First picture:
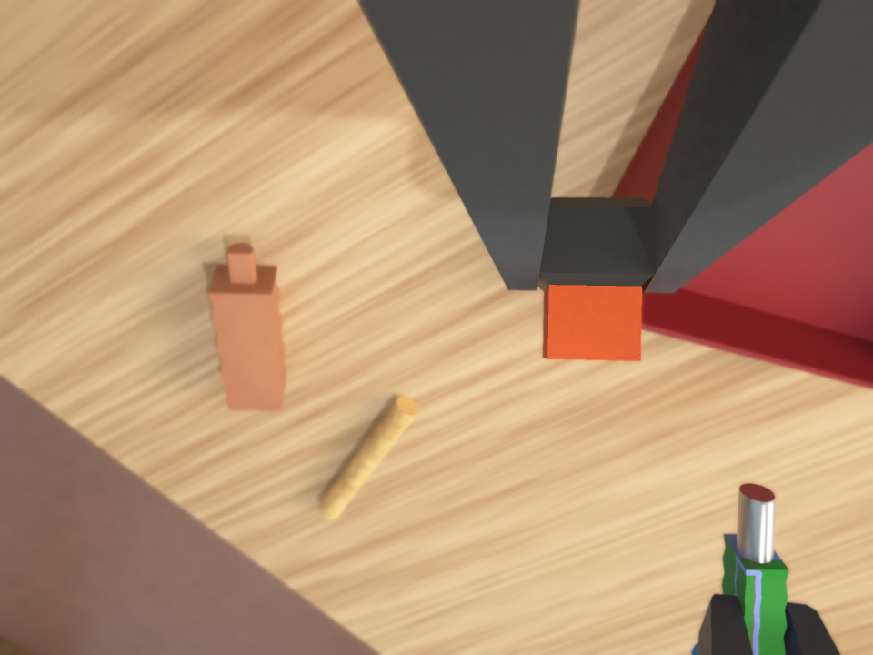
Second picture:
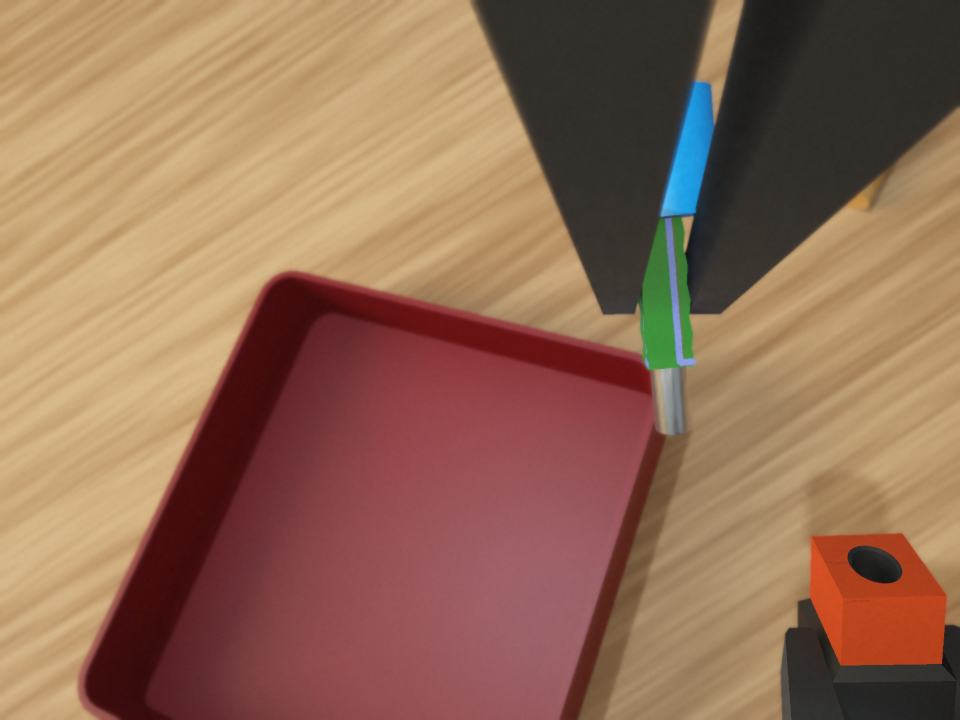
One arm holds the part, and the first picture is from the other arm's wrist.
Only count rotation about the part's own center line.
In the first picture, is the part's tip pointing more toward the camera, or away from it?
toward
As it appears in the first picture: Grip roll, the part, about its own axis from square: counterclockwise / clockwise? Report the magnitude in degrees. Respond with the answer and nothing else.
counterclockwise, 1 degree
